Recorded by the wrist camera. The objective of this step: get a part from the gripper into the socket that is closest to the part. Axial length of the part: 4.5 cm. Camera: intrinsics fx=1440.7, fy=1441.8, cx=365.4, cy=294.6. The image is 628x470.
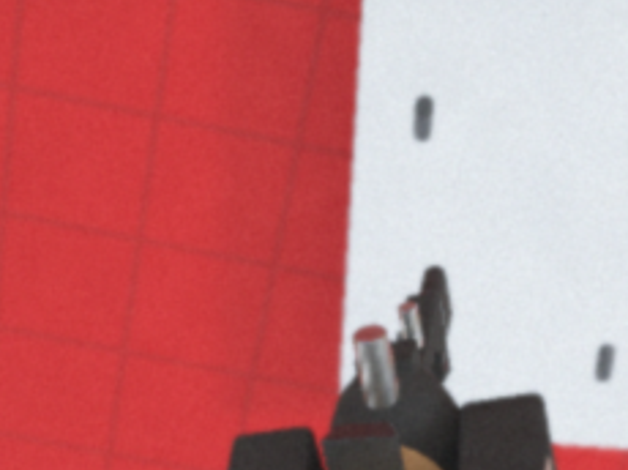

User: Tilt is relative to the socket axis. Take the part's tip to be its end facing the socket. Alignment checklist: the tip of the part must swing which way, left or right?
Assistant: left
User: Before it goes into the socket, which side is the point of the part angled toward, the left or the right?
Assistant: It's angled toward the right.
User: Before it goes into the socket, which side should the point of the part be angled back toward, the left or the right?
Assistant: It should be angled back toward the left.
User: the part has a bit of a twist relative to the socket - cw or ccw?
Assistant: ccw
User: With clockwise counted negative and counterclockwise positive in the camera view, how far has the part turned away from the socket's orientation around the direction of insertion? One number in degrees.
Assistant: +13.4°
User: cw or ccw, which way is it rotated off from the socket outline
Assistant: ccw
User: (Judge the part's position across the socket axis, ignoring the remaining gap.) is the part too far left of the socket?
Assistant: no
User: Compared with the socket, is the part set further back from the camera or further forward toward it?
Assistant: Further forward
